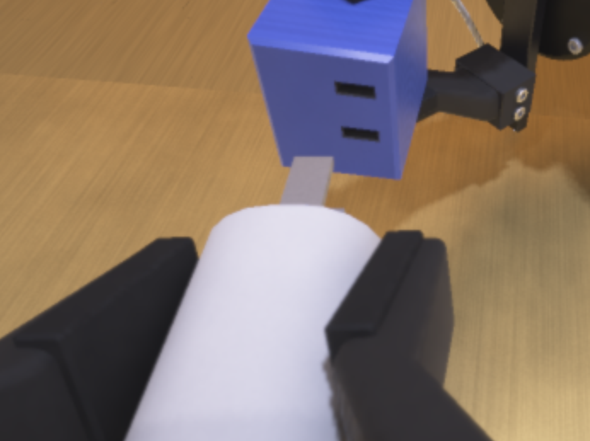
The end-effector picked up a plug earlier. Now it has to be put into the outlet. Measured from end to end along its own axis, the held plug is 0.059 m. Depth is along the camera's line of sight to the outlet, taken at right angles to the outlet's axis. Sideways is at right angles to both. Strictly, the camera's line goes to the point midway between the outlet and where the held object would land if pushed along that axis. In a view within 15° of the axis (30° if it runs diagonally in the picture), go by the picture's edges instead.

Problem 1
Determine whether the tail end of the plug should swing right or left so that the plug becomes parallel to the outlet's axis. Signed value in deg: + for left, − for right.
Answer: +4
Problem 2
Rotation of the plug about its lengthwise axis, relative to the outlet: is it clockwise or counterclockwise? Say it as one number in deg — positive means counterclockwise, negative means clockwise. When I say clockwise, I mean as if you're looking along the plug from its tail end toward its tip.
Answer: +4
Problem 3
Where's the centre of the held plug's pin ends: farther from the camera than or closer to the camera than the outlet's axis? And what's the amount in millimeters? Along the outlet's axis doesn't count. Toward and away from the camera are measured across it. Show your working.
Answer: Tip at [321, 185], outlet at [358, 113]
Gap along the axis ≈ 27.7 mm
Pushed straight in, it lands at [358, 89]
Its miss has a component of 22.0 px closer to the camera
Scale that way ≈ 3.39 px/mm
Offset = 22.0 / 3.39 = 6.5 mm
Answer: 6.5 mm closer
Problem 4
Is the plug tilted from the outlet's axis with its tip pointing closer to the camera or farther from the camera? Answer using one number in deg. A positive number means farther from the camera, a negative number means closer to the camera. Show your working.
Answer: Tip at [321, 185]
30 mm back along its center line: [286, 326]
If it were straight, that would be at [264, 335]
The difference has a component of 11.0 px closer to the camera
At about 3.19 px/mm, that's 11.0 / 3.19 = 3.4 mm
Its tail end leans asin(3.4 / 30) = 7° that way, so its tip points farther from the camera
Answer: +7
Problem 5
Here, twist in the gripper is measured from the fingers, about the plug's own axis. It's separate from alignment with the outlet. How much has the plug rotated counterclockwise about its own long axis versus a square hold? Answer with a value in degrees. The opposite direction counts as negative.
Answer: -7
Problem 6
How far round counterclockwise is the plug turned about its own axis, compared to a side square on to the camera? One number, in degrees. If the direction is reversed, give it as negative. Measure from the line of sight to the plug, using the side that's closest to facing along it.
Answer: +19
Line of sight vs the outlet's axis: 44°
